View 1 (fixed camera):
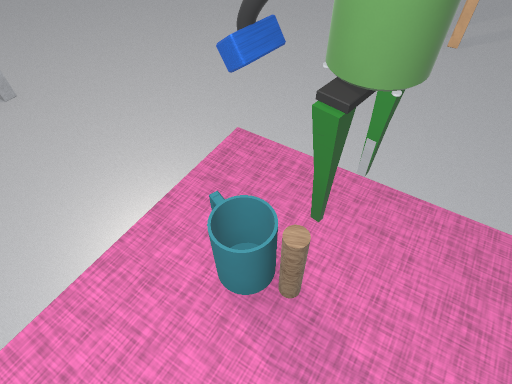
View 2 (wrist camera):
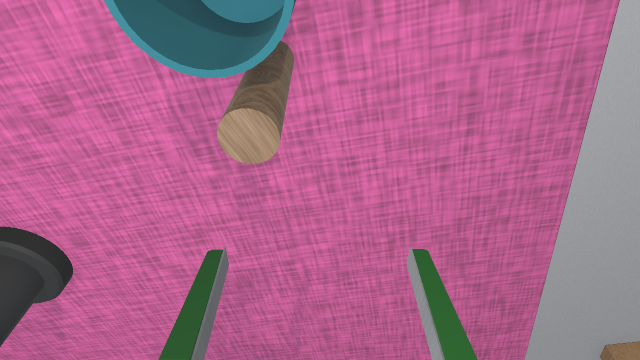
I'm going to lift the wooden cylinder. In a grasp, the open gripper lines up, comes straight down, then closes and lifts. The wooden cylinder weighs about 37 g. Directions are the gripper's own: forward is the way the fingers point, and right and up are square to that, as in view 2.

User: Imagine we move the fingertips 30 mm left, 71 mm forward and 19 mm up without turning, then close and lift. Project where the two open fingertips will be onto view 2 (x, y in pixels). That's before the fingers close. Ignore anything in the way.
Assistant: (189, 117) and (320, 116)

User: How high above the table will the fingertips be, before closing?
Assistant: 91 mm

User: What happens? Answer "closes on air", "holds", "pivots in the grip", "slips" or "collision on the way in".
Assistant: holds
